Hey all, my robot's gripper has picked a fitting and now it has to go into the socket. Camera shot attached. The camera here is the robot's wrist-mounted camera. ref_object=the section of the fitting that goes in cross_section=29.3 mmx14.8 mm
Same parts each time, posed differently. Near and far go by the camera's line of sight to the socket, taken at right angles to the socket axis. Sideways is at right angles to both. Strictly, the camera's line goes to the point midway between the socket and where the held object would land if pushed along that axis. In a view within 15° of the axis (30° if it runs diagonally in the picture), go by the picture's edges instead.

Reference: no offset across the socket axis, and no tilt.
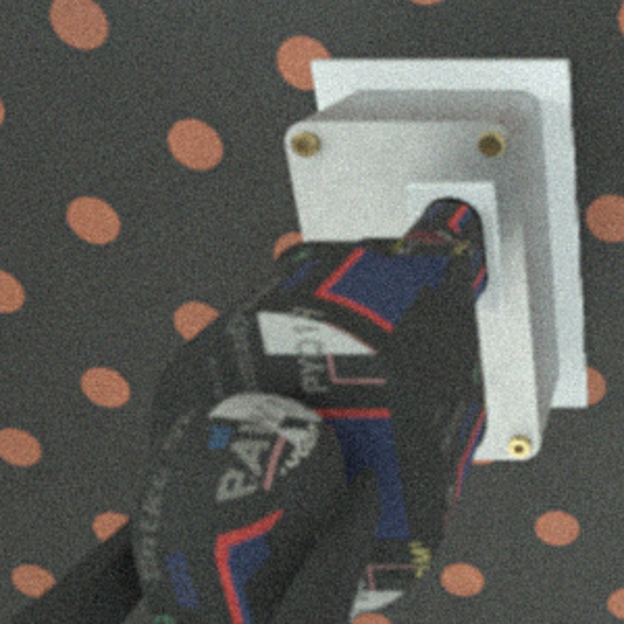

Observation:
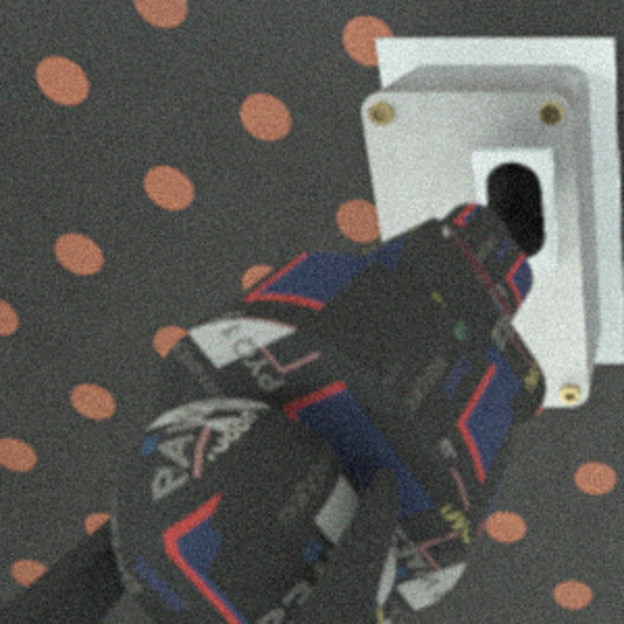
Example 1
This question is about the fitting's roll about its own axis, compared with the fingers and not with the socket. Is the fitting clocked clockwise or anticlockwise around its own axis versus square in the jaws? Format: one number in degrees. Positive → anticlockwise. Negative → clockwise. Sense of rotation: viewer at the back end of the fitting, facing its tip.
28.6
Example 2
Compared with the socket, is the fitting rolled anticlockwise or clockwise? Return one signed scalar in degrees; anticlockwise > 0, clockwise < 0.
28.6
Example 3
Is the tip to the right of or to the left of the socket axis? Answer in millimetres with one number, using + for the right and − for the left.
-0.6
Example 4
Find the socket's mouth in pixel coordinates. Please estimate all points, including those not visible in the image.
(515, 211)

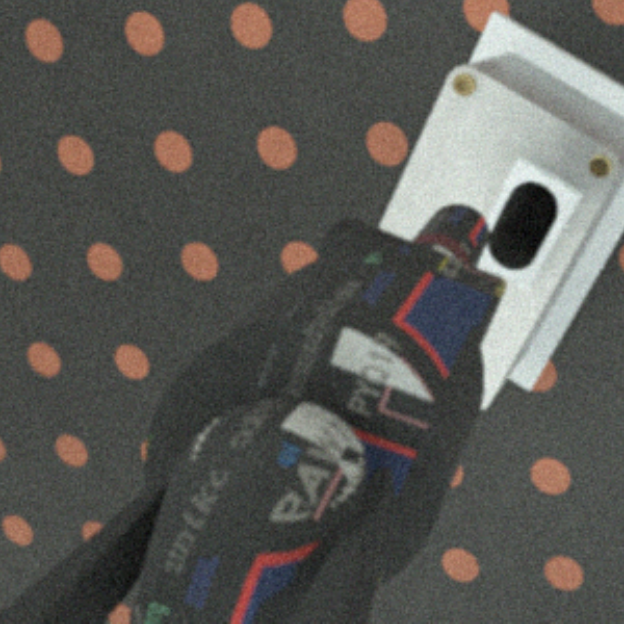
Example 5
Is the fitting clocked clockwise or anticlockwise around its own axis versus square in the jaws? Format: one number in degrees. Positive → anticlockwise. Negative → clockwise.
-25.4
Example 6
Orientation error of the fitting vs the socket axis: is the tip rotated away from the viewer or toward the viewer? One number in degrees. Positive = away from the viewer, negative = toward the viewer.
3.9
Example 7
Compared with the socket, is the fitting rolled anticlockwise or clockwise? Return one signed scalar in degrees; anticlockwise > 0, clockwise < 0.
3.7
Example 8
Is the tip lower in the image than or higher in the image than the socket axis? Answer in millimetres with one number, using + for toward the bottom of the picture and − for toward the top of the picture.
-7.3
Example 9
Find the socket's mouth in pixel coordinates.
(522, 226)
